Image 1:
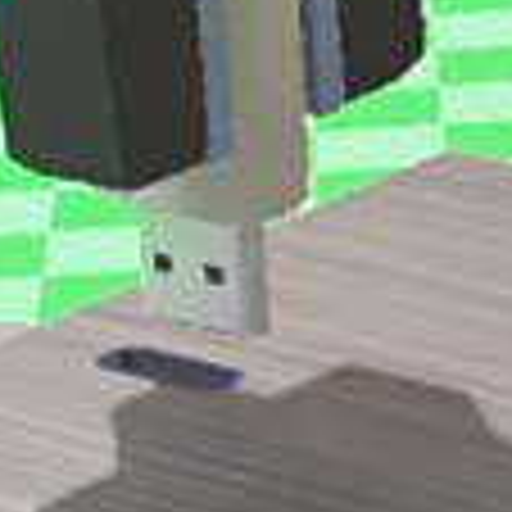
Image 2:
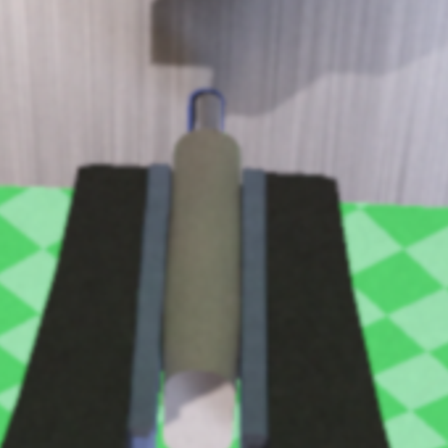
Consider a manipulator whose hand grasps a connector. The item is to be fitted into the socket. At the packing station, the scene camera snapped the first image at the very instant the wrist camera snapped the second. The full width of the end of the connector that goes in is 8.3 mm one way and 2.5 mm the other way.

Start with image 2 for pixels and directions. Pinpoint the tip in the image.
[208, 122]
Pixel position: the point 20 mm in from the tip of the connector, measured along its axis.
[202, 288]
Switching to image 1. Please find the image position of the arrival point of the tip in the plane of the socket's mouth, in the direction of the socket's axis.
[214, 383]
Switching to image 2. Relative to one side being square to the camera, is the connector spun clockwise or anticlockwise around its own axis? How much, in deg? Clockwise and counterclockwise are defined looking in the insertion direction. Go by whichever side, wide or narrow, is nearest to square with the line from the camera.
0°
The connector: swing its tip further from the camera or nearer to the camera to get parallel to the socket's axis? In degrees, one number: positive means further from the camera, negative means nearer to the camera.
0
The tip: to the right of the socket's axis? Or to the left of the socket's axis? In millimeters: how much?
right, 0.3 mm
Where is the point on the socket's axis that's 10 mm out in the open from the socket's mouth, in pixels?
[202, 196]
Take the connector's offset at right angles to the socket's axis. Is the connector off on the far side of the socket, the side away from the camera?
No
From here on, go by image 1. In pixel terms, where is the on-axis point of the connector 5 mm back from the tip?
[202, 231]
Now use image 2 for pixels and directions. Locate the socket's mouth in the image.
[205, 122]
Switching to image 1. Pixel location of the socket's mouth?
[169, 369]
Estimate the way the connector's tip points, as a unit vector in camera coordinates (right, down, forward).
[0.07, 0.90, 0.42]
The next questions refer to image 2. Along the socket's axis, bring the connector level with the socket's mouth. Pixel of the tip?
[209, 97]
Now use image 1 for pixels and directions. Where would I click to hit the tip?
[209, 321]
